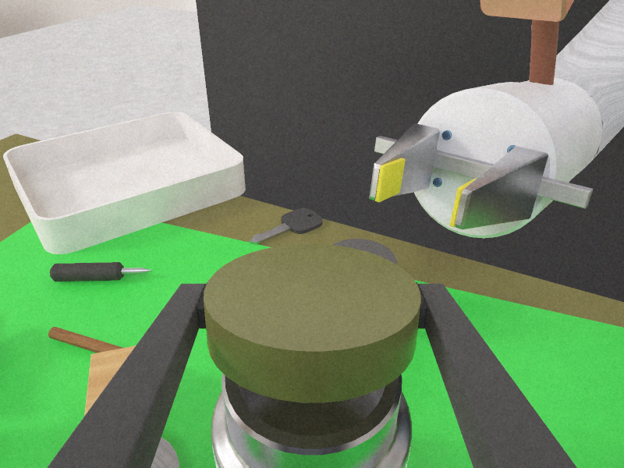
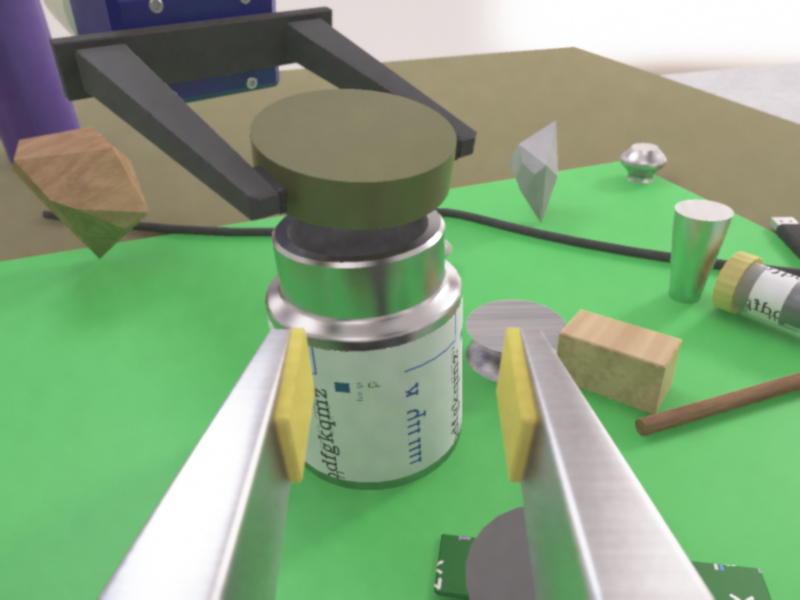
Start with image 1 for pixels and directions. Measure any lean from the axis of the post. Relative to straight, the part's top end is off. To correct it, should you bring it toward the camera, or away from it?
toward
